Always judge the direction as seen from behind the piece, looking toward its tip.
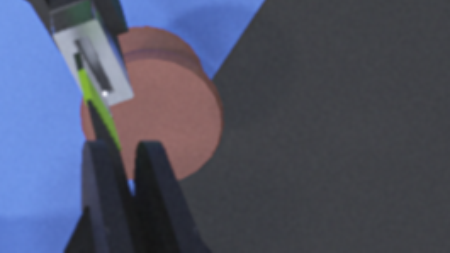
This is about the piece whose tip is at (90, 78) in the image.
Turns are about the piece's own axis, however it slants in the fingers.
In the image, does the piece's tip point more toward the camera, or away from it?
Away

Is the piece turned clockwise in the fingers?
No

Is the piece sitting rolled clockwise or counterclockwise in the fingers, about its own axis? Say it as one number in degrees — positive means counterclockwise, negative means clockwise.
26
